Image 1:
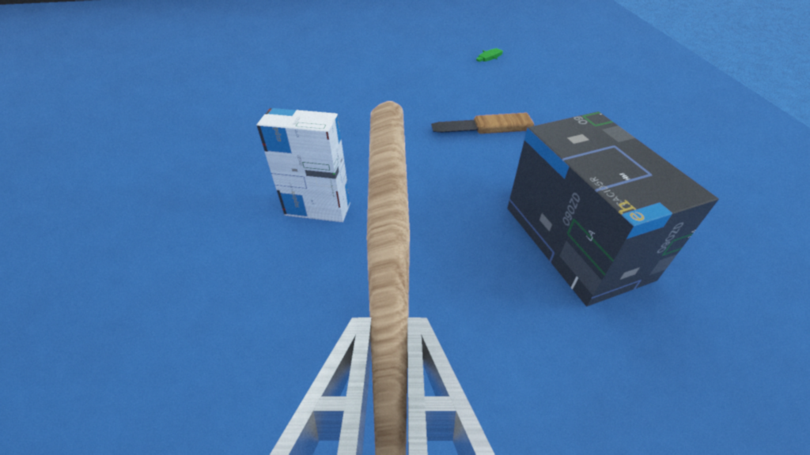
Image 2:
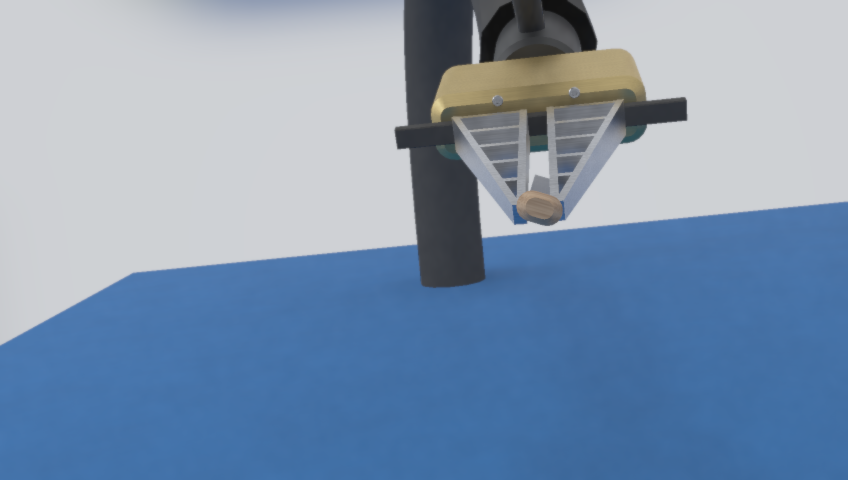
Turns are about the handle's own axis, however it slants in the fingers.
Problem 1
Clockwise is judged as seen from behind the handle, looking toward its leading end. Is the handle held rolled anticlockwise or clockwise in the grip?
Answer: anticlockwise
